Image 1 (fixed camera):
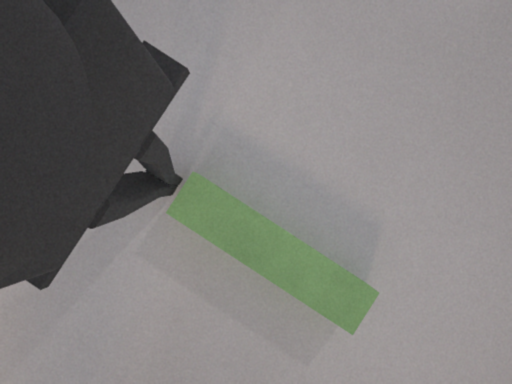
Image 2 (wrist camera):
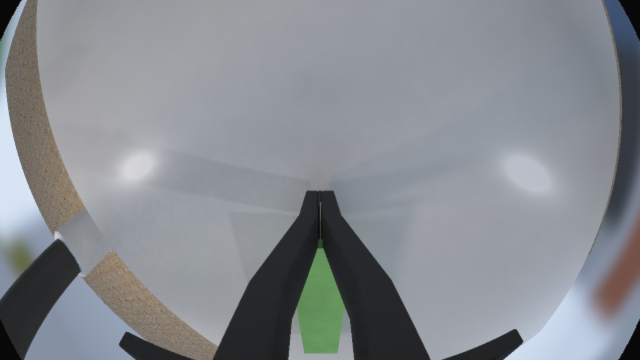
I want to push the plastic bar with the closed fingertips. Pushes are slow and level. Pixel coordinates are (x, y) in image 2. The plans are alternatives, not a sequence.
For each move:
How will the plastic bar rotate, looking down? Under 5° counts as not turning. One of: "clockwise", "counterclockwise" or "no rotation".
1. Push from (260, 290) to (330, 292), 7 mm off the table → clockwise
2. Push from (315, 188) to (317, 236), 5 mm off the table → no rotation
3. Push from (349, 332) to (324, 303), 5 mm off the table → clockwise
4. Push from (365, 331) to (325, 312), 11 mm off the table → clockwise
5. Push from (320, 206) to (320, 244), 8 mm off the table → no rotation
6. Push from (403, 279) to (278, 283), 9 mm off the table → counterclockwise
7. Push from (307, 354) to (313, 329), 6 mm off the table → no rotation
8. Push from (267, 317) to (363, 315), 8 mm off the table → counterclockwise
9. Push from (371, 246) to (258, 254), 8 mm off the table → counterclockwise
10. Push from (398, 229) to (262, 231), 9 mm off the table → counterclockwise
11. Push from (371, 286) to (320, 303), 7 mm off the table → no rotation
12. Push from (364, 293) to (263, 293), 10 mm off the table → counterclockwise
